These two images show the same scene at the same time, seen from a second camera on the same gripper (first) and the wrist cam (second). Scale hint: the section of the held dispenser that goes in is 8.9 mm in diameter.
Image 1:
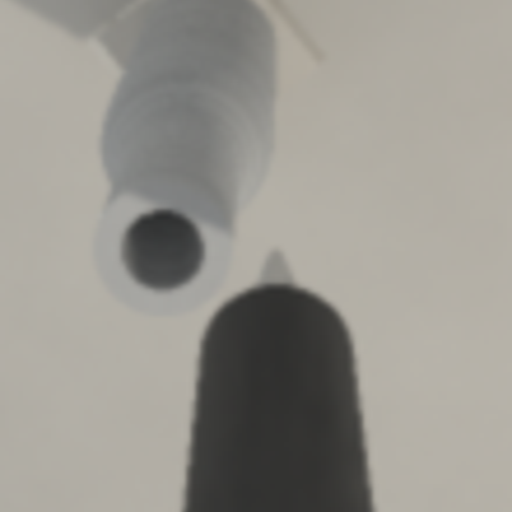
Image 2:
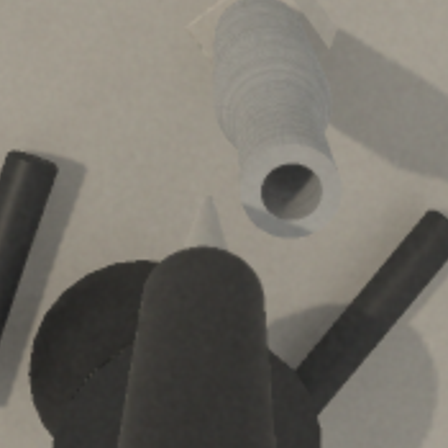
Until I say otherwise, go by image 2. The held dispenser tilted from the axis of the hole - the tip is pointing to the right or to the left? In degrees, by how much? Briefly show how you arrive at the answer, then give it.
Tip at (208, 201)
50 mm back along its center line: (199, 381)
If it were straight, that would be at (204, 381)
The difference has a component of 5.1 px to the left
At about 9.59 px/mm, that's 5.1 / 9.59 = 0.5 mm
Its back end leans asin(0.5 / 50) = 1° that way, so its tip points to the right
Answer: right, 1°
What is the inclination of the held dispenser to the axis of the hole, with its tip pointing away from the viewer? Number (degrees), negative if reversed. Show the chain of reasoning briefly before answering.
If it were straight, the held dispenser would be seen about 22° from end-on
It's seen about 22° from end-on
Its back end leans 22 - 22 = 0°
Answer: 0
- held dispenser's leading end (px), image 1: (275, 256)
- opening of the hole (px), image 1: (162, 250)
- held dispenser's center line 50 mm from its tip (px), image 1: (277, 428)
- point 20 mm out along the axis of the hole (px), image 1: (149, 306)
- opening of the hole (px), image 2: (291, 192)
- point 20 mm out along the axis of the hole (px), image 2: (302, 245)
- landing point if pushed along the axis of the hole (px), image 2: (208, 192)
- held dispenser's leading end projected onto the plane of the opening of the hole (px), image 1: (276, 247)
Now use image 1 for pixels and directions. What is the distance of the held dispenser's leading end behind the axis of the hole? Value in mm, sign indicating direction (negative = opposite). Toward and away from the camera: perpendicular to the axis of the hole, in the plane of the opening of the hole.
-2.0
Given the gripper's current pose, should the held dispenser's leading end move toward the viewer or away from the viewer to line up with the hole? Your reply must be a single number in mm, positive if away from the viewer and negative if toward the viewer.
2.0
